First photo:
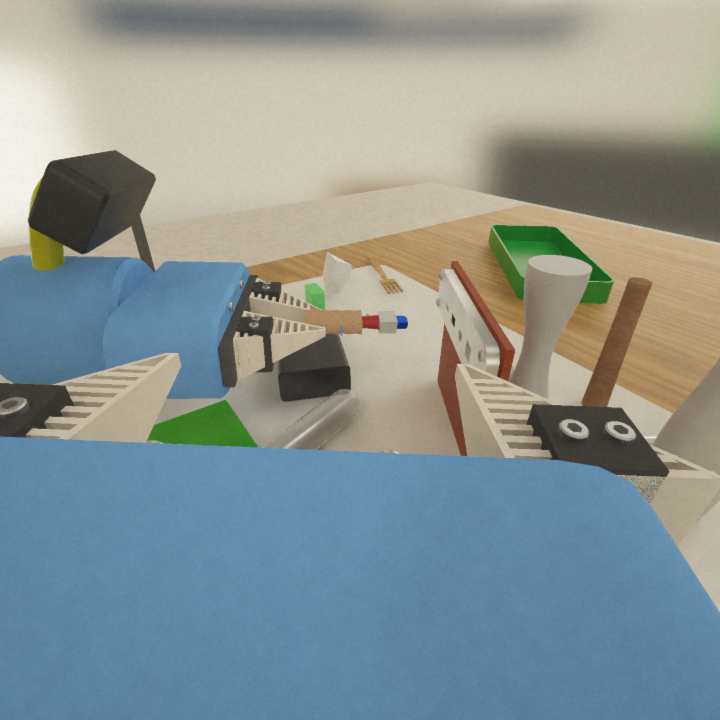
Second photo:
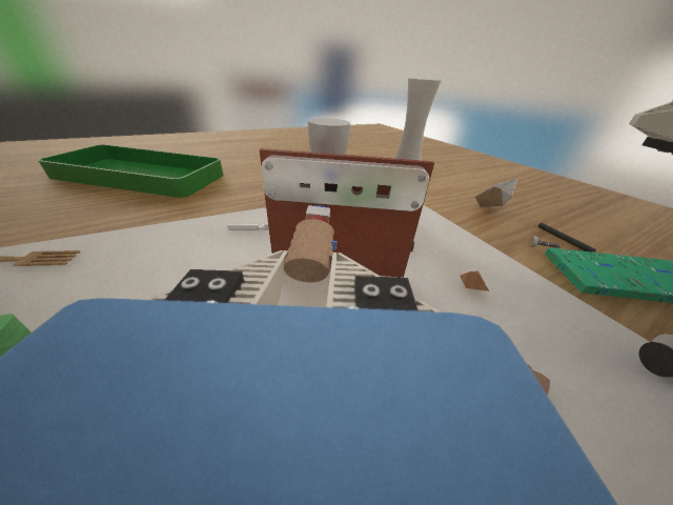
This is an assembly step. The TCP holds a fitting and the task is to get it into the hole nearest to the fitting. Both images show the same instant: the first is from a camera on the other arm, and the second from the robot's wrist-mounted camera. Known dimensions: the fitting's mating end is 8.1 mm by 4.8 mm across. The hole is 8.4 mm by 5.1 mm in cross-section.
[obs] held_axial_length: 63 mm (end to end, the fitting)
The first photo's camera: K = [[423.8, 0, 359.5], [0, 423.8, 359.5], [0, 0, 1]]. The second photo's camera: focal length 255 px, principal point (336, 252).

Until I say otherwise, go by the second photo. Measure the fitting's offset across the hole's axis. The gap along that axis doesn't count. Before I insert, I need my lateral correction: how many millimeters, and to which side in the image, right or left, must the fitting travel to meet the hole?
3.0 mm, right
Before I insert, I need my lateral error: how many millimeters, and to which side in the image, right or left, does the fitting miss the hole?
3.0 mm, left
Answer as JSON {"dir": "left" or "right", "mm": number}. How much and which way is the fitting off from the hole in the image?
{"dir": "left", "mm": 3.0}
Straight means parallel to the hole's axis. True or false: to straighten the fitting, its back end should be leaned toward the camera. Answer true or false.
false
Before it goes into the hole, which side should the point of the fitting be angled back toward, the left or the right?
It should be angled back toward the right.
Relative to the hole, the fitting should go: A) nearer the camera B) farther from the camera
A
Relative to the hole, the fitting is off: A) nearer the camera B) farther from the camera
B
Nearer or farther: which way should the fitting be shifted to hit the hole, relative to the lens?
Nearer
